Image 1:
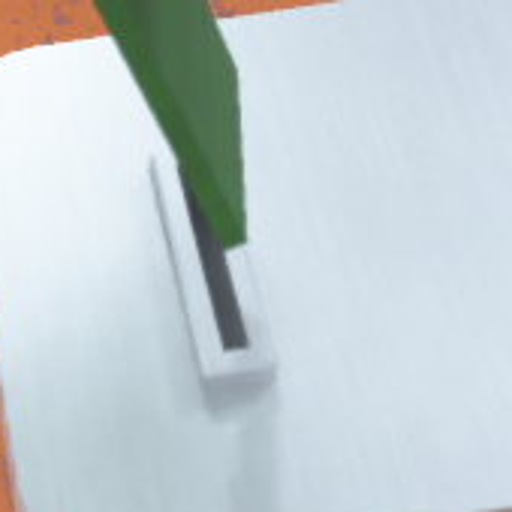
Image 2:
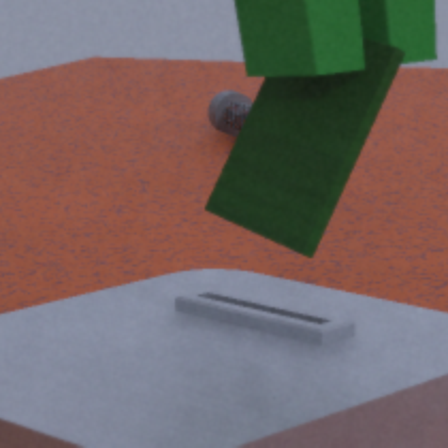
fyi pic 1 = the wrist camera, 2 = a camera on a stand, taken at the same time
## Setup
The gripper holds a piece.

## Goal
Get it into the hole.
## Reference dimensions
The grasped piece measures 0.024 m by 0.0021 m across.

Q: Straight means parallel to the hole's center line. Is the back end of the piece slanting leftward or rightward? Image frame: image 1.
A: It slants leftward.
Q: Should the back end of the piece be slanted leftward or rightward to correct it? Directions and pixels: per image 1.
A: It should be slanted rightward.
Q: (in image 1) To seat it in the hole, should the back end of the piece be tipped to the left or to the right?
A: right
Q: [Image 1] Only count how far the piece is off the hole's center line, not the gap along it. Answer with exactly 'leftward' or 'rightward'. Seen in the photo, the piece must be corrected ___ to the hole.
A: leftward
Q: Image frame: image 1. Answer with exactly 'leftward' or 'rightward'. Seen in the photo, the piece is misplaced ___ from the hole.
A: rightward
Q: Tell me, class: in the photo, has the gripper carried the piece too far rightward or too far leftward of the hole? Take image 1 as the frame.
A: It has carried it too far rightward.
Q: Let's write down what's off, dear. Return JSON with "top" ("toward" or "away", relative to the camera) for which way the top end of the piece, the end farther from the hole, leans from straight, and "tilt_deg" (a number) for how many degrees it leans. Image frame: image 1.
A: {"top": "away", "tilt_deg": 3}
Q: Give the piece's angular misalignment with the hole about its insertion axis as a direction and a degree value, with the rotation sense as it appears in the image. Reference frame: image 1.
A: clockwise 9 deg
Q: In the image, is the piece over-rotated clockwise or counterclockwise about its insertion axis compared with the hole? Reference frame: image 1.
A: clockwise
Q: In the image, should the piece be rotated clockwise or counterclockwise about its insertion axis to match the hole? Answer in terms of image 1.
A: counterclockwise
